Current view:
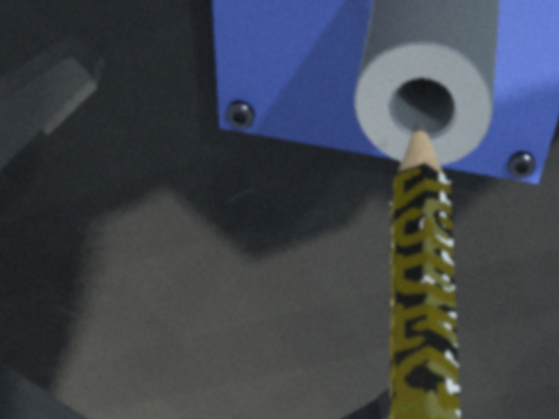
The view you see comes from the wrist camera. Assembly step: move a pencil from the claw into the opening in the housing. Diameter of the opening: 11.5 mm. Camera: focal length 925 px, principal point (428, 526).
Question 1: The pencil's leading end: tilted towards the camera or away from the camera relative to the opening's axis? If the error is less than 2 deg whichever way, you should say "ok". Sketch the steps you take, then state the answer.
If it were straight, the pencil would be seen about 36° from end-on
It's seen about 36° from end-on
Its back end leans 36 - 36 = 0°
Answer: ok
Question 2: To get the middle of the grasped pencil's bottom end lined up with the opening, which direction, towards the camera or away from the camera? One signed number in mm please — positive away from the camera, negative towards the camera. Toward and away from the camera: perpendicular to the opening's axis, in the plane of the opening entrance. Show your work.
Leading end at (419, 123), opening at (423, 109)
Gap along the axis ≈ 7.6 mm
Pushed straight in, it lands at (422, 96)
Its miss has a component of 12.0 px towards the camera
Scale that way ≈ 4.94 px/mm
Offset = 12.0 / 4.94 = 2.4 mm
Answer: 2.4
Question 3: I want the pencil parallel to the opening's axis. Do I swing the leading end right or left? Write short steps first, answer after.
Leading end at (419, 123)
50 mm back along its center line: (422, 336)
If it were straight, that would be at (391, 335)
The difference has a component of 31.1 px right
At about 6.7 px/mm, that's 31.1 / 6.7 = 4.6 mm
Its back end leans asin(4.6 / 50) = 5° that way, so its leading end points left
Answer: right
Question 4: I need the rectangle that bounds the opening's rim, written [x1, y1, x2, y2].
[392, 80, 454, 136]
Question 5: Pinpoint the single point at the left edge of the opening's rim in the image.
(392, 104)
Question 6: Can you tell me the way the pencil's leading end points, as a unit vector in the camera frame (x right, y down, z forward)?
[-0.02, -0.86, 0.51]
